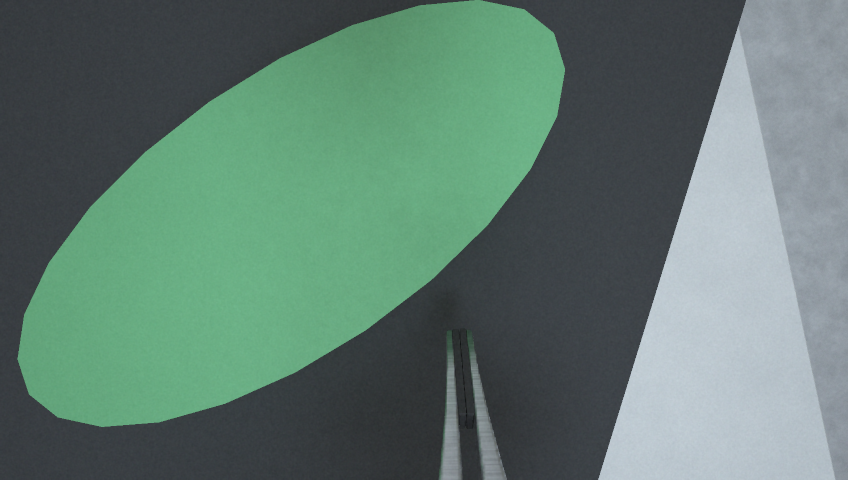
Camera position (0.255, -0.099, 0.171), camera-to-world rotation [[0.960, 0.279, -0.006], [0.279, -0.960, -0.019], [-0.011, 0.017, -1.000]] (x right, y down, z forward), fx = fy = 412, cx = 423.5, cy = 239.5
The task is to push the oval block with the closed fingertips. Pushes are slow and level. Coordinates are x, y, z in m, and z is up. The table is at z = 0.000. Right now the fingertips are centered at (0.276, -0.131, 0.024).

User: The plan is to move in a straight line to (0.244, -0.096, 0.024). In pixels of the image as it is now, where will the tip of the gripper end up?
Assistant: (398, 217)

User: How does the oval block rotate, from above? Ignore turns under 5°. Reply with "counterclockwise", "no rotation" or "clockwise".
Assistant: counterclockwise

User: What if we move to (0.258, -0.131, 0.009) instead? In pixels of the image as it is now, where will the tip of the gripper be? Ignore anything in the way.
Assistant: (413, 313)

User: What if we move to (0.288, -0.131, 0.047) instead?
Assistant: (503, 366)
